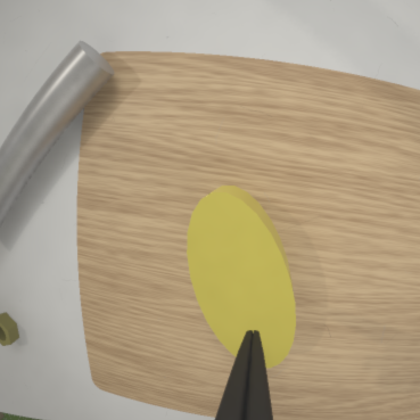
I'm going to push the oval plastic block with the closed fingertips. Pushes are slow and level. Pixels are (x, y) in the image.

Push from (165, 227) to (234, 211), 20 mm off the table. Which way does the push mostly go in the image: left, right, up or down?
right

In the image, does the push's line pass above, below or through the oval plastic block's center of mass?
Above it

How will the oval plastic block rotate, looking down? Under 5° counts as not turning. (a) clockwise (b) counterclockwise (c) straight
a
